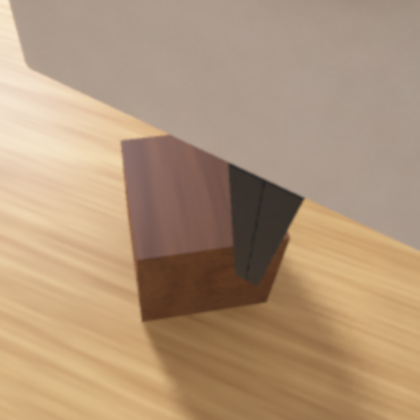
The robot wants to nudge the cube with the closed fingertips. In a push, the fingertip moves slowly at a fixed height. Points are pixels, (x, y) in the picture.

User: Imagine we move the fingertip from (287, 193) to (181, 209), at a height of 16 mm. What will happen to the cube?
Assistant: It slides, and turns counterclockwise by about 40° (seen from above).
